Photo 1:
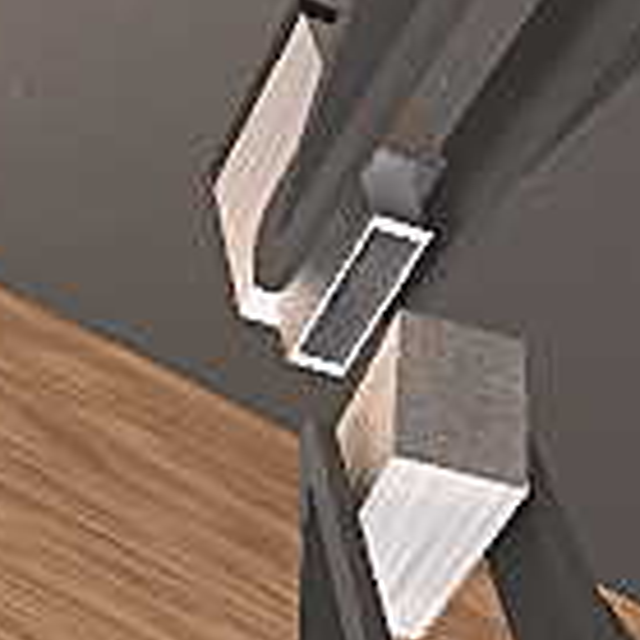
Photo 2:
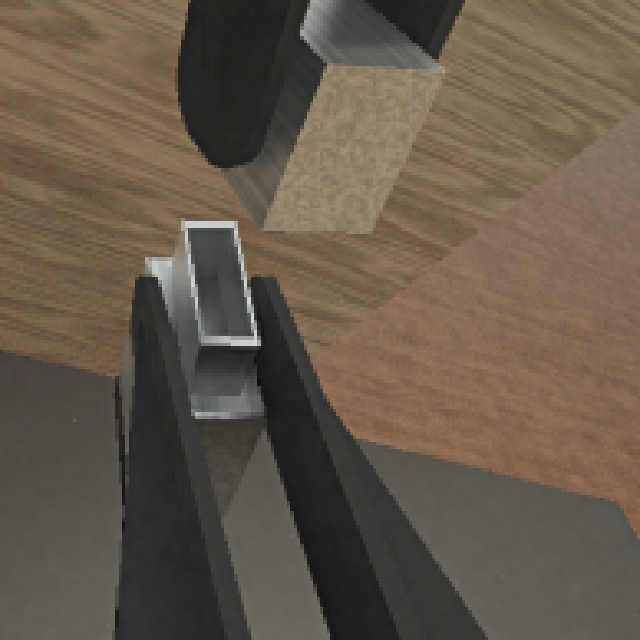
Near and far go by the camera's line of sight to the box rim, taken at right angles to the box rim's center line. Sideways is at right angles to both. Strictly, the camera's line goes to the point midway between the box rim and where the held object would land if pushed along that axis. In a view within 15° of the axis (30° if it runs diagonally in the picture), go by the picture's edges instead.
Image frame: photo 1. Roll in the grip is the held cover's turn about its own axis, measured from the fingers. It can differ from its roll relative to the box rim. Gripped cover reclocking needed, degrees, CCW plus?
+10°
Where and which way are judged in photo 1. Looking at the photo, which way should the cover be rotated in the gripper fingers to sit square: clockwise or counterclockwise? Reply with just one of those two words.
counterclockwise
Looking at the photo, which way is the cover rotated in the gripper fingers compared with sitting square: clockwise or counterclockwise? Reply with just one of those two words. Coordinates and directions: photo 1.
clockwise
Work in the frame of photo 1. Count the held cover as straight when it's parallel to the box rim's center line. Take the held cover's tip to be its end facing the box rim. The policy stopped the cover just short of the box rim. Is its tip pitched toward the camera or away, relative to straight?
Its tip is pitched toward the camera.
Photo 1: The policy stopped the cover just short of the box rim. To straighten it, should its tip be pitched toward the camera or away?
Its tip should be pitched away from the camera.
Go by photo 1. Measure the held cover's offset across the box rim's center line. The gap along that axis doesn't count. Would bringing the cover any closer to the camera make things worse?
Yes
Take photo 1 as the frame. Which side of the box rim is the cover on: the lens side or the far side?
the lens side
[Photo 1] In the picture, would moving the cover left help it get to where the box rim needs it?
Yes
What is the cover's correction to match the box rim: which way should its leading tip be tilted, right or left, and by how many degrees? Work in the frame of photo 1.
Left, 15 degrees
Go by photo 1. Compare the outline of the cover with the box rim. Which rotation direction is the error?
Counterclockwise
